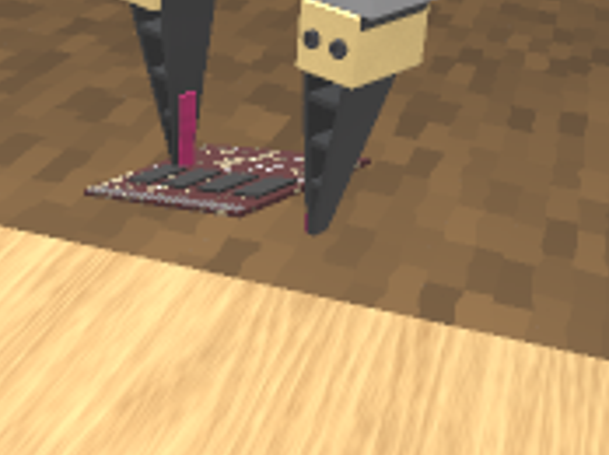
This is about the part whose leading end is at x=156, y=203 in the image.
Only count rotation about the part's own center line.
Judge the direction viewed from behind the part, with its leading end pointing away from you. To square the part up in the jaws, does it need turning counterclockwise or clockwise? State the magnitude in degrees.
counterclockwise, 16°

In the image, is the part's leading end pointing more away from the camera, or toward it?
toward
